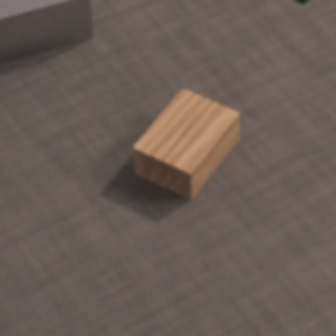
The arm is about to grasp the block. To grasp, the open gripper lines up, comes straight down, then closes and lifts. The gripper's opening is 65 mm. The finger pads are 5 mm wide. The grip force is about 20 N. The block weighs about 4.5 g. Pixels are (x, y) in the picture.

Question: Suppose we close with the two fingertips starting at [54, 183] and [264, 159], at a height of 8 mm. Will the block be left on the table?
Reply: Yes.
